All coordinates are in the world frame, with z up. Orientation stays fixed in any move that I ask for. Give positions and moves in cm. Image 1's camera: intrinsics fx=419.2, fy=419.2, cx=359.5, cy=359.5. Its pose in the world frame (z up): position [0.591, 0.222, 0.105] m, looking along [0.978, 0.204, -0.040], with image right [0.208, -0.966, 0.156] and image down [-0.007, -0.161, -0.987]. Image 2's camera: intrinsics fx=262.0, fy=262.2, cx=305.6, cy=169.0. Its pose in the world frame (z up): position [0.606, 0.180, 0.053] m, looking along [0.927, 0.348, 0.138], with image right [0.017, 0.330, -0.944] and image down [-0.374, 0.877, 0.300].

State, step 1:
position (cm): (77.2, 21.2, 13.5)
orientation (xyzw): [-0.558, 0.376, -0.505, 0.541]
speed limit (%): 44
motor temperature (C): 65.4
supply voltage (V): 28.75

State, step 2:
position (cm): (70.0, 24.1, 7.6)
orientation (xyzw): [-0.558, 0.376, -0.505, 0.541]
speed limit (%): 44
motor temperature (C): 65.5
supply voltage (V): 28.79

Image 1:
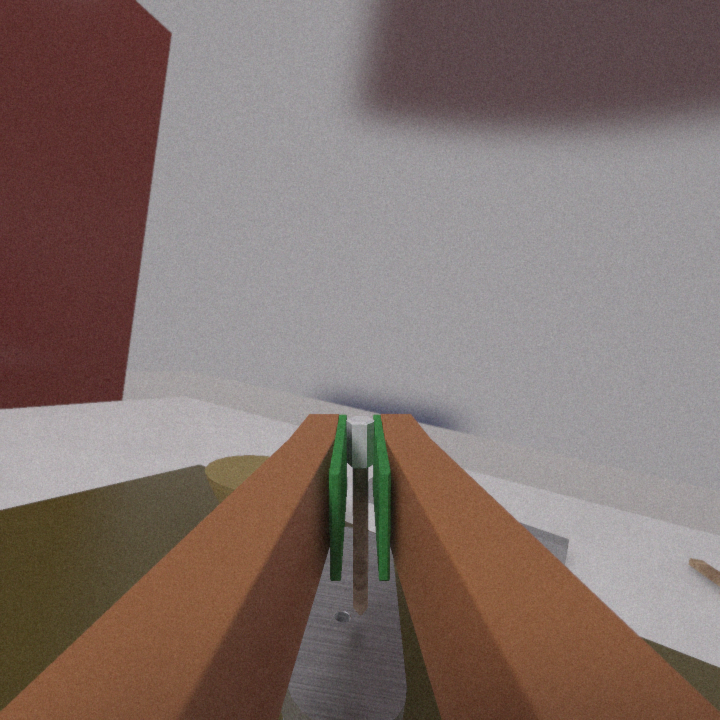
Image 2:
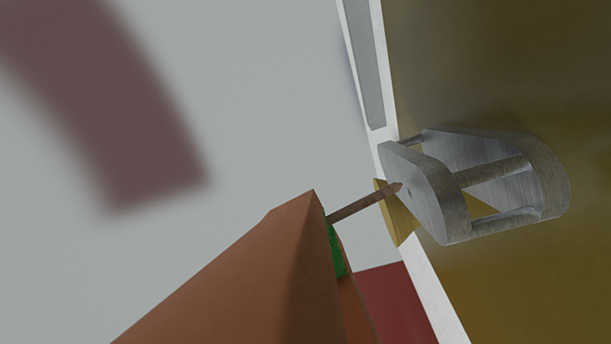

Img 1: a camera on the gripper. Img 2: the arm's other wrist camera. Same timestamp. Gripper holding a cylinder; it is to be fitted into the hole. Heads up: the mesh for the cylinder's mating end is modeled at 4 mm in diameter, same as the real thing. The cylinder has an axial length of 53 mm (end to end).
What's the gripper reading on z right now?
7.6
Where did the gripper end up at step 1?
(77.2, 21.2, 13.5)
